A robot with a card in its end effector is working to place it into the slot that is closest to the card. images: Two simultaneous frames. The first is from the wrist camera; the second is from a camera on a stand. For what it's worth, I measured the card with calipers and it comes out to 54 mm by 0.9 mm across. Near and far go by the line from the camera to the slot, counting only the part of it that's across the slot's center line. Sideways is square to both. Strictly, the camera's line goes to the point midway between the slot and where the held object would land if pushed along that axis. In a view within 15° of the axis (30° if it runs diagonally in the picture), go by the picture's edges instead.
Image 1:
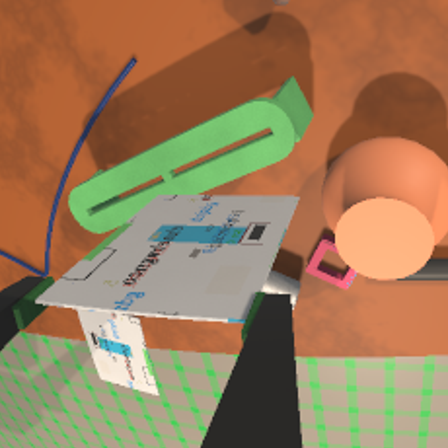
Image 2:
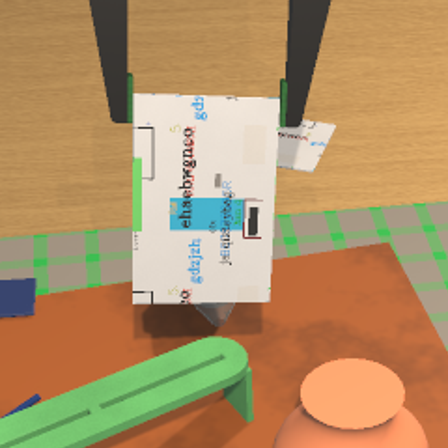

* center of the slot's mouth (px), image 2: (163, 380)
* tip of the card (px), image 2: (202, 302)
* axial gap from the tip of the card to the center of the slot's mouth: 38 mm

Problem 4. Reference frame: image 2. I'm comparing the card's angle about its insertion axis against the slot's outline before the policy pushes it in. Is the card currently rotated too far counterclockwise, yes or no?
No.

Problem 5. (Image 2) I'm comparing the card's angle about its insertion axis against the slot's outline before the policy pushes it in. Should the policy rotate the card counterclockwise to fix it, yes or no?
Yes.
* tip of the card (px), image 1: (227, 196)

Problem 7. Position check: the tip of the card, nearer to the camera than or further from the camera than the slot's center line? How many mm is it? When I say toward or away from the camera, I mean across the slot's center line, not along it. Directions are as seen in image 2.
2 mm further
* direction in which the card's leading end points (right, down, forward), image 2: [-0.12, 0.90, 0.43]
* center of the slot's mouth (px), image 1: (217, 154)
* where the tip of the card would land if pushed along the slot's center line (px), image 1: (255, 152)

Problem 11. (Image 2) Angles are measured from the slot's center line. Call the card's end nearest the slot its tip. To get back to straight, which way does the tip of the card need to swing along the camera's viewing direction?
Away from the camera
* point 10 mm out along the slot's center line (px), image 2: (161, 362)
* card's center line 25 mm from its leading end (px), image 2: (203, 245)
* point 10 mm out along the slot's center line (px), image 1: (209, 164)
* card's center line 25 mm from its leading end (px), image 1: (207, 219)
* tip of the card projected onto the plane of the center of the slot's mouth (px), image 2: (207, 373)

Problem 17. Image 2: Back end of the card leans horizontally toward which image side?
Right

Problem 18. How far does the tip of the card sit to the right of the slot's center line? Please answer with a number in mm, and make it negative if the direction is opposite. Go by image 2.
18

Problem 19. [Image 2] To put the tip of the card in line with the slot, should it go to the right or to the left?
left

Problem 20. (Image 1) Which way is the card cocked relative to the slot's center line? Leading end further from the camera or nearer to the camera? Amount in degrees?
13° further

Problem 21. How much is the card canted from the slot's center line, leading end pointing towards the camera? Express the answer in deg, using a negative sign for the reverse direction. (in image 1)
-13
